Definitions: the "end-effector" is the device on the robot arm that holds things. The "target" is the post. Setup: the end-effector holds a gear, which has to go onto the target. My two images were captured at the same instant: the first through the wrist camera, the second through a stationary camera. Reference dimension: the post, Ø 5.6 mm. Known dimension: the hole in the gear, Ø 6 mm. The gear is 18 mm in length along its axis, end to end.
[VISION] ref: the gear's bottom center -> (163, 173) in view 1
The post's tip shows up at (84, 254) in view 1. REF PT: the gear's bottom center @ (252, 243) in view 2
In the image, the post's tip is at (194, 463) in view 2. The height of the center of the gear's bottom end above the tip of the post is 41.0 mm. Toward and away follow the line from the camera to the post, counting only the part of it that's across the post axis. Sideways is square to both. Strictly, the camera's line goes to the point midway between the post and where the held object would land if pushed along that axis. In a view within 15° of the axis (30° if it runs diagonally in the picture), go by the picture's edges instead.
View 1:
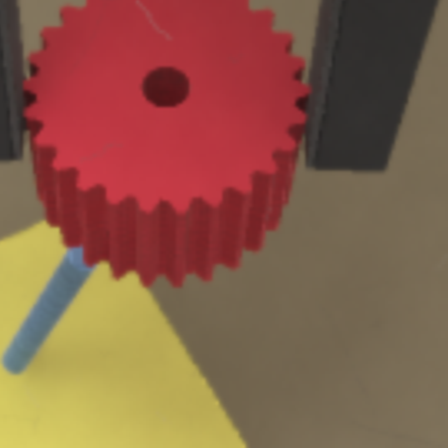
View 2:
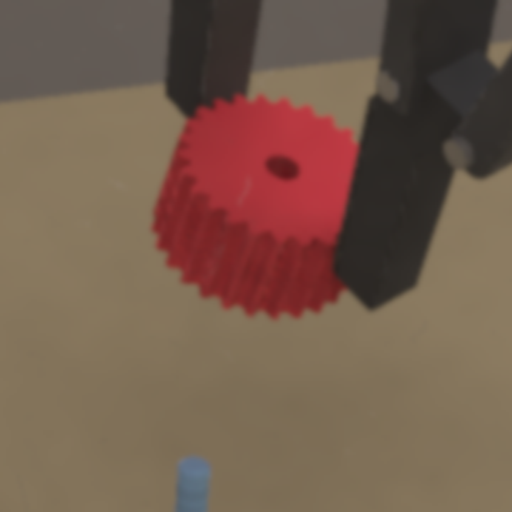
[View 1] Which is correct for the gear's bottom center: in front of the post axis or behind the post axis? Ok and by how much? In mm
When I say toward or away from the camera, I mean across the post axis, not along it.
In front, 8.2 mm
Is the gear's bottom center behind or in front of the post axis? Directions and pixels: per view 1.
In front
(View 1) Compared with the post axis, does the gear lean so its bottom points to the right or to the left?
Right
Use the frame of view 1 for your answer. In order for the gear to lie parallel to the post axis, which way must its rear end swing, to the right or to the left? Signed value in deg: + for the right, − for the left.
19
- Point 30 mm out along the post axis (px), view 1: (145, 161)
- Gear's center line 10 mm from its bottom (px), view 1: (164, 126)
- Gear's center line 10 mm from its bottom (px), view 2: (269, 200)
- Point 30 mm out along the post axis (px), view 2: (205, 312)
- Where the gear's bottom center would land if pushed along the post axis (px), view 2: (235, 451)
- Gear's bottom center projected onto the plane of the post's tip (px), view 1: (75, 299)
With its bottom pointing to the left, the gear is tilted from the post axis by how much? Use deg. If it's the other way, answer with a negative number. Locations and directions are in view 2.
12
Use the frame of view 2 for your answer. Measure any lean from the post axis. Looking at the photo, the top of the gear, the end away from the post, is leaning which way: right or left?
right
